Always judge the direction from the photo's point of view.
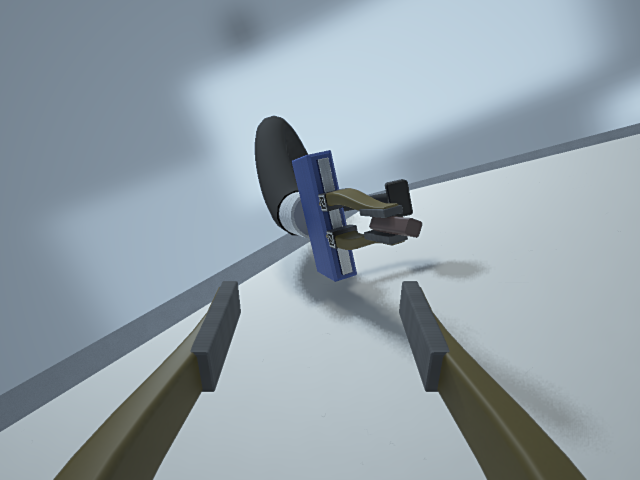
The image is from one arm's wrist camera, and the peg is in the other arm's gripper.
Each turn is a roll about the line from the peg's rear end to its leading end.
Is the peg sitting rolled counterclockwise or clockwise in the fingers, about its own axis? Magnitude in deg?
31 degrees clockwise
